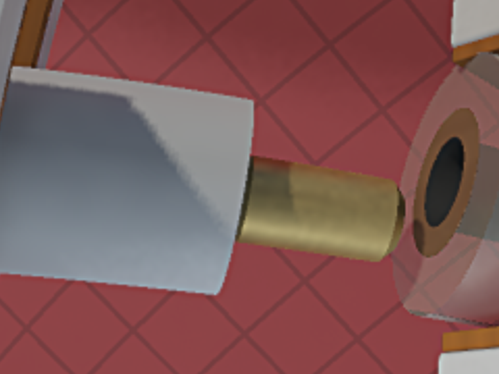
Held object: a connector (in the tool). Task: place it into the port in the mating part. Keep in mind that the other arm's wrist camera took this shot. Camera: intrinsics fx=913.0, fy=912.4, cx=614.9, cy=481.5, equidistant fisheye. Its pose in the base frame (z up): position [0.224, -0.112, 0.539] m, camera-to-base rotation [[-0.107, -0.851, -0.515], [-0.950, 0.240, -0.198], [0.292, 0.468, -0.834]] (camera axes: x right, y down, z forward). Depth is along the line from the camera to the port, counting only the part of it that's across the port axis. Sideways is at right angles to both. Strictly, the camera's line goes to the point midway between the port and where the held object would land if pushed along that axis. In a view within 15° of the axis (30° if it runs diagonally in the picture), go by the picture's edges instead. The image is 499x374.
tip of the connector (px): (395, 222)
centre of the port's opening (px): (443, 181)
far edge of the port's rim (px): (428, 179)
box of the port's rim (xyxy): [424, 136, 465, 227]
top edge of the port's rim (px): (455, 136)
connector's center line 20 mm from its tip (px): (89, 178)
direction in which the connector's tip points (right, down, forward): [0.84, 0.06, 0.54]
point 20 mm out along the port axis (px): (140, 117)
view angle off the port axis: 69°
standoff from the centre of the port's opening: 2.3 mm
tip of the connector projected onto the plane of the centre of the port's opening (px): (427, 229)
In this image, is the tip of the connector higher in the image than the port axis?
no
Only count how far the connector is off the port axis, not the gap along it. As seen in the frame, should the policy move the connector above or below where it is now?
Above
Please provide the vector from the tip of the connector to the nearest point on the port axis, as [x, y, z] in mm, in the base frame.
[3.0, -1.6, 0.3]
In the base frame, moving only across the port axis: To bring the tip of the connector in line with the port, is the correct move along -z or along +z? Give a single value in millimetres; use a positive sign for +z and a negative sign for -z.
0.3
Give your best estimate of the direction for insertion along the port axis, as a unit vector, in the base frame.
[-0.45, -0.87, -0.20]
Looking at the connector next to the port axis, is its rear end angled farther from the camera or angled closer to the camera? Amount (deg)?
farther, 1°
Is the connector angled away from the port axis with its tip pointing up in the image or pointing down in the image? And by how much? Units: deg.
up, 2°
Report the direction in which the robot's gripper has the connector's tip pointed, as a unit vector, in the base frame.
[-0.41, -0.89, -0.18]
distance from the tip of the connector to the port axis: 3.4 mm
